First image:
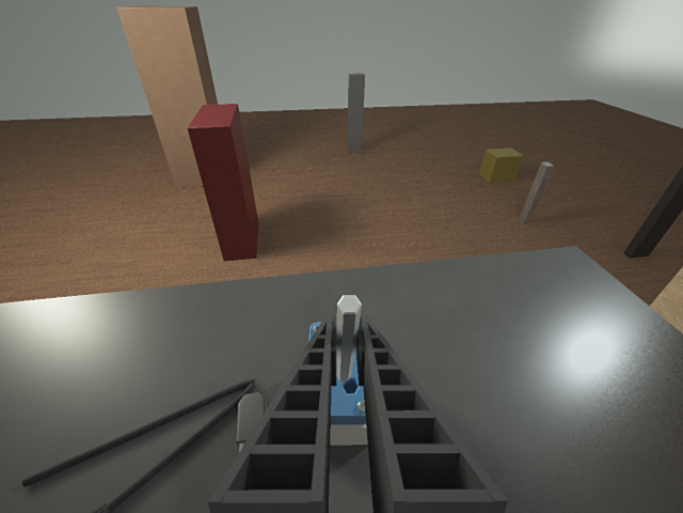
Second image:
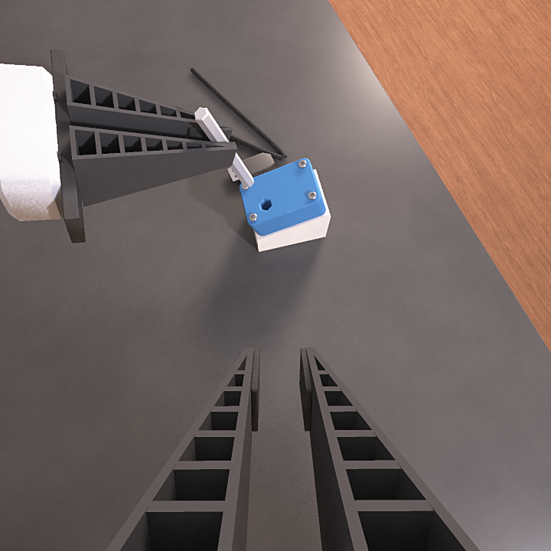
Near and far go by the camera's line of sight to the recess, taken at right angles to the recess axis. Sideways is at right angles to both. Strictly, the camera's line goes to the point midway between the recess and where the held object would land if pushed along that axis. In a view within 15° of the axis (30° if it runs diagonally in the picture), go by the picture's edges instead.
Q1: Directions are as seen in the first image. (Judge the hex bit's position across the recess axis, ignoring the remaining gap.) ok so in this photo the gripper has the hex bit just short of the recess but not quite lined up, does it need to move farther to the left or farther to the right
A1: farther to the right

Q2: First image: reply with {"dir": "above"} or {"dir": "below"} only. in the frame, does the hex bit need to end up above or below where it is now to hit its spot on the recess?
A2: {"dir": "above"}

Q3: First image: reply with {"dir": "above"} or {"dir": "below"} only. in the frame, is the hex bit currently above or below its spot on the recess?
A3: {"dir": "below"}

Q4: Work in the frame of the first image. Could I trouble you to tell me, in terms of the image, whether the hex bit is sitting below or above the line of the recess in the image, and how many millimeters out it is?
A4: Below, 1.5 mm
